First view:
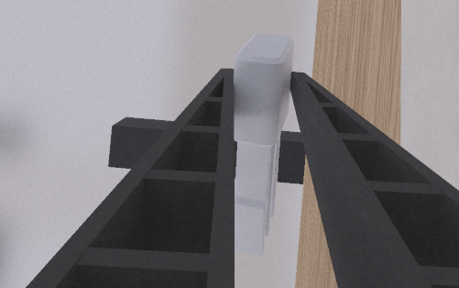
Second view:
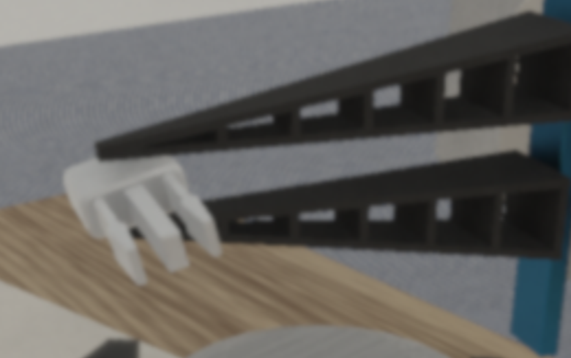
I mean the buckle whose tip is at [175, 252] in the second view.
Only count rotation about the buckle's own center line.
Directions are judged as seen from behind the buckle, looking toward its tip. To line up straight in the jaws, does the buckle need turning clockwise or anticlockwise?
anticlockwise

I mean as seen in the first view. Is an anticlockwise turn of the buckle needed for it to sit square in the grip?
yes

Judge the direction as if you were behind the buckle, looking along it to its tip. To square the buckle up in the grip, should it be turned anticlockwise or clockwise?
anticlockwise

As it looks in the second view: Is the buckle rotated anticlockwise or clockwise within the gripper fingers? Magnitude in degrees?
14° anticlockwise
